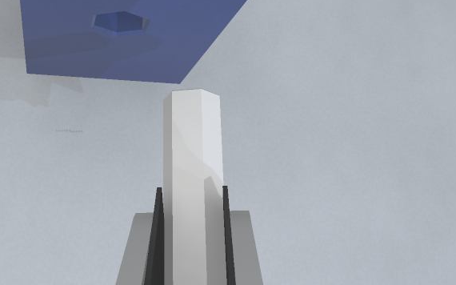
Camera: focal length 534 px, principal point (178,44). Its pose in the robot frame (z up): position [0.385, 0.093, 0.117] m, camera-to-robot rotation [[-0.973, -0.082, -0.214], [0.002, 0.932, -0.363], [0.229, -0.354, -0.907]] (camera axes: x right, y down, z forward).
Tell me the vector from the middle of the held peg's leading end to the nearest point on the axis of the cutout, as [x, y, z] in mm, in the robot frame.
[14.7, 0.0, -3.0]
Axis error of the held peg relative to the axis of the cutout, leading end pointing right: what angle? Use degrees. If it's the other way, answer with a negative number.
0
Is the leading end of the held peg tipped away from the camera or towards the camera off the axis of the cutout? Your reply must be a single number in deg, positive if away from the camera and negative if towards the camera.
3
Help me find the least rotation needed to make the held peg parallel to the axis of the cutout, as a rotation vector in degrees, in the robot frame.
[-3, 0, 0]
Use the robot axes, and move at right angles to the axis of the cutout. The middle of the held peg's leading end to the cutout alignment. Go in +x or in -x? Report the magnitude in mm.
+x, 15 mm
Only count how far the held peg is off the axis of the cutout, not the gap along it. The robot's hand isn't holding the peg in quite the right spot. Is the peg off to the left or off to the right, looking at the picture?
It's off to the right.
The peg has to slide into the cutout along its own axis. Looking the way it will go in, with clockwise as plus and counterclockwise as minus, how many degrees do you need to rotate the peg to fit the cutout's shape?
-5°
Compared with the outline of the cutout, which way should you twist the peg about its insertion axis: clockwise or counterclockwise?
Twist it counterclockwise.
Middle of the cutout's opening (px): (120,24)
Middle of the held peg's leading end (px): (191,96)
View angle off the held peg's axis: 72 deg
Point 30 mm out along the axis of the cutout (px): (114,167)
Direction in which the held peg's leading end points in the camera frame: [-0.01, -0.91, 0.41]
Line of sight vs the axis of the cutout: 67 deg
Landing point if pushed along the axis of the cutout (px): (190,24)
